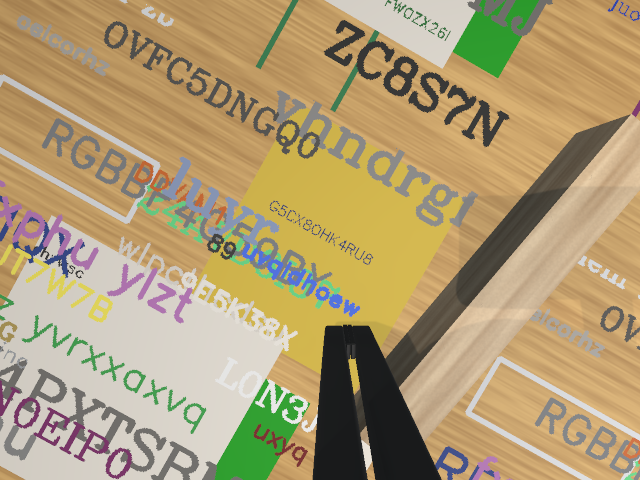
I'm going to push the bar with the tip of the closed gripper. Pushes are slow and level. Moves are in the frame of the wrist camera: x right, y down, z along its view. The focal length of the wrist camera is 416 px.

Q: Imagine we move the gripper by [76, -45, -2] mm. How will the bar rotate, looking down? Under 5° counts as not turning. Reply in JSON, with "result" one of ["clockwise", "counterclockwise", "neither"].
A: {"result": "clockwise"}

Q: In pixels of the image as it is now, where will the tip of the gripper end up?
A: [556, 207]

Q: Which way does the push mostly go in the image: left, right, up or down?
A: right

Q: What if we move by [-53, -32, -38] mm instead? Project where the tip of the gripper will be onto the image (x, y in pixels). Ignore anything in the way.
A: [165, 247]
